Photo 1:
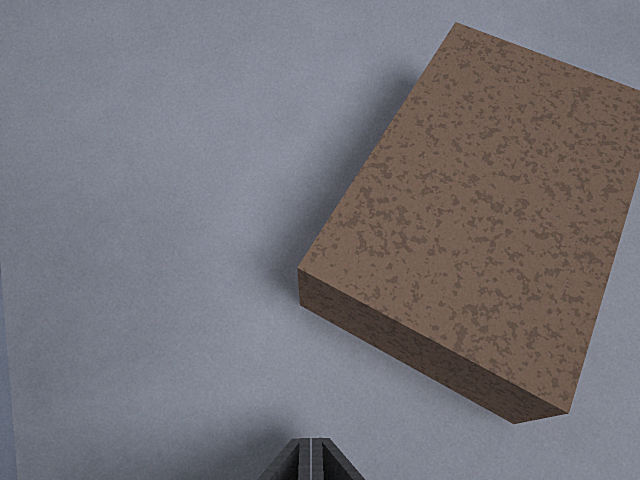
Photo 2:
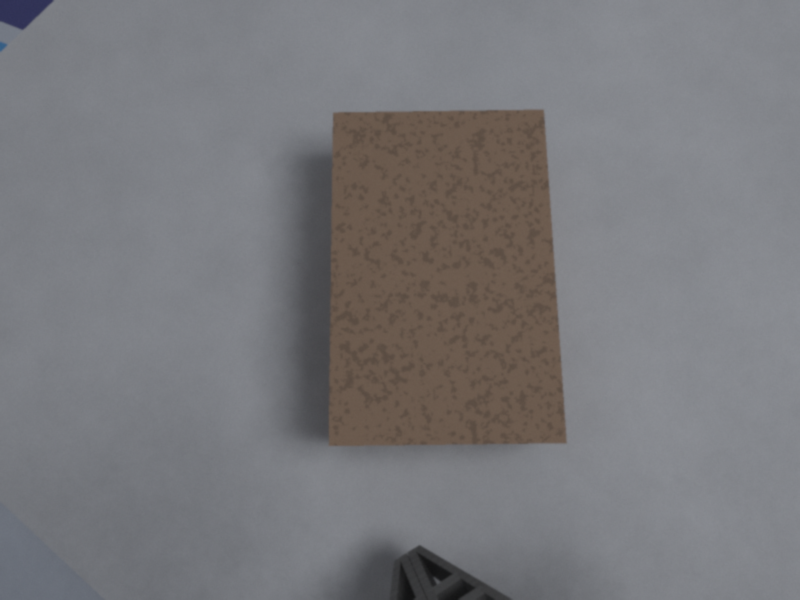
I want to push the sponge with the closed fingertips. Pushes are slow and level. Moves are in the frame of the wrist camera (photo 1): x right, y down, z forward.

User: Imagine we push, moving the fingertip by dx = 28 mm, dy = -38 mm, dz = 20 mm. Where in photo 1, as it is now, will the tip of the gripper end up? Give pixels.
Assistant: [418, 281]

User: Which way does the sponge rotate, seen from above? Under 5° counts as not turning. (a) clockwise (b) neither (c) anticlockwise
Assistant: b

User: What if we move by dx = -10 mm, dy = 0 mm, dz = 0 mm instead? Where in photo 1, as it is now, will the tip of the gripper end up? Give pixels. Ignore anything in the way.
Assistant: [263, 463]
